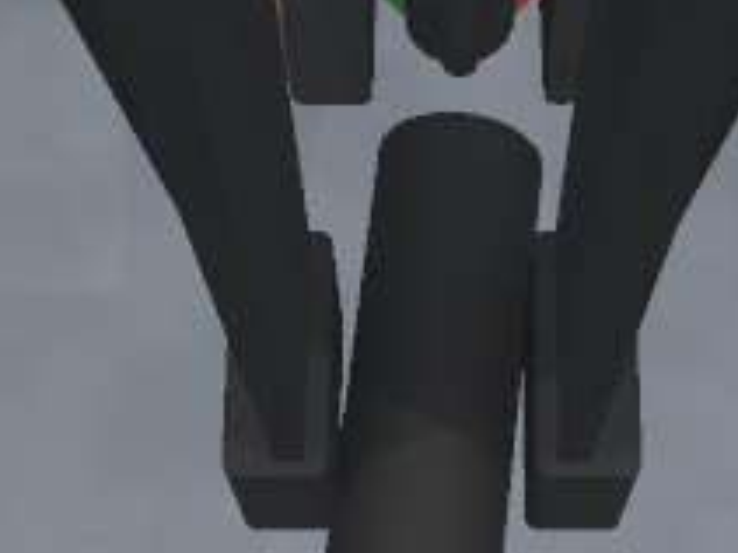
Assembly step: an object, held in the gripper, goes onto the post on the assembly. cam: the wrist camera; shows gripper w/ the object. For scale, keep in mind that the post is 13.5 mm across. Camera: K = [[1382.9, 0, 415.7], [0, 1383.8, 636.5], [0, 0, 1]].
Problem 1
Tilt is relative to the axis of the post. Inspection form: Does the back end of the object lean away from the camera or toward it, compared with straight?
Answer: The back end leans 14° away from the camera.

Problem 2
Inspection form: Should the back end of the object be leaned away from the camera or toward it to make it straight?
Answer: The back end should be leaned 14° toward the camera.

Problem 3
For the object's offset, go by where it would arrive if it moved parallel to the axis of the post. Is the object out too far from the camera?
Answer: Yes

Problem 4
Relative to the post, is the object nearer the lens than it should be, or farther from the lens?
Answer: Farther

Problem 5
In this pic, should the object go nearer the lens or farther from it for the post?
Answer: Nearer

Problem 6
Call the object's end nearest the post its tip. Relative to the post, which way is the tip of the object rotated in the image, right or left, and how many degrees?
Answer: Right, 6 degrees

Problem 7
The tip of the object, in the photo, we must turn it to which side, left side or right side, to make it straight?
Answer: left
